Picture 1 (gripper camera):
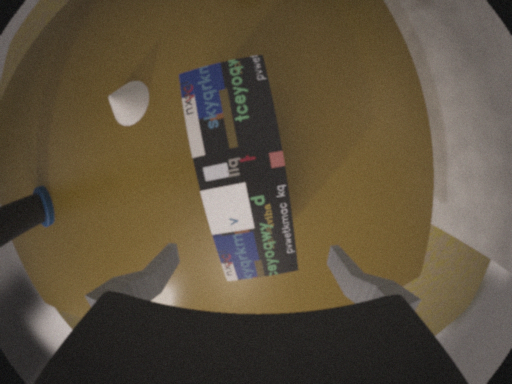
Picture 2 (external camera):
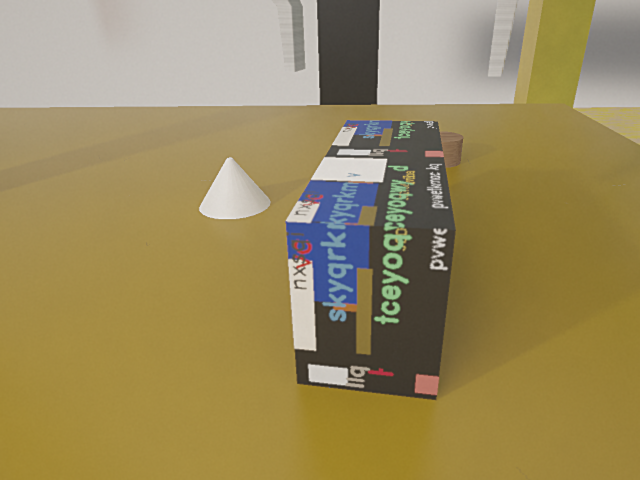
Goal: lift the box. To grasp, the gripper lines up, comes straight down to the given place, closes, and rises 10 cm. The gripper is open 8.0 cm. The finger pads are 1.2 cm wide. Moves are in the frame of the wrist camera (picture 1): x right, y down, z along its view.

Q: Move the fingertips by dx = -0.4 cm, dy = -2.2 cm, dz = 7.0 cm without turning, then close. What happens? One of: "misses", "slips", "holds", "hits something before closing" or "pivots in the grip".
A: holds

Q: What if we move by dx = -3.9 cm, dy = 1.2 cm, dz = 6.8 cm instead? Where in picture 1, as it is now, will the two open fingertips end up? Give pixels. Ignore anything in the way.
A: [169, 239] and [255, 243]

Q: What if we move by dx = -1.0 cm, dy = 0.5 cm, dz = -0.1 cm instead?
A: [161, 260] and [310, 265]

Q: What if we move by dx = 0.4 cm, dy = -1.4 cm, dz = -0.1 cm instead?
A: [183, 227] and [338, 228]

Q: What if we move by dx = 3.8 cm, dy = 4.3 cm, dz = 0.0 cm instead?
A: [250, 322] and [371, 307]

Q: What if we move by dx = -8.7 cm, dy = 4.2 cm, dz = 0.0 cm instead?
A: [90, 288] and [177, 314]

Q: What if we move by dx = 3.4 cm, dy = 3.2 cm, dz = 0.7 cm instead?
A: [244, 300] and [365, 289]

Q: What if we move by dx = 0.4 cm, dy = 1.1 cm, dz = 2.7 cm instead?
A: [201, 256] and [318, 257]
